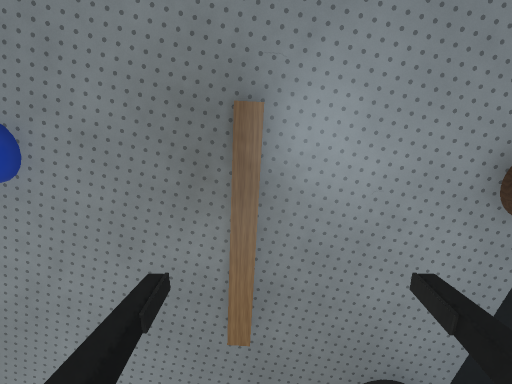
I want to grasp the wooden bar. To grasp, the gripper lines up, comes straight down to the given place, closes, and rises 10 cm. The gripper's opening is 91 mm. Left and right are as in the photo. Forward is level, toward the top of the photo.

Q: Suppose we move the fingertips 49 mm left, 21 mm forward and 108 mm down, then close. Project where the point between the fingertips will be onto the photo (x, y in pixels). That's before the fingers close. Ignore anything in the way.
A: [212, 170]

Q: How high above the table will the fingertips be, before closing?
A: 6 mm

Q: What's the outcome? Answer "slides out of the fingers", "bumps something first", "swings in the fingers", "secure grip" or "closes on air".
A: secure grip
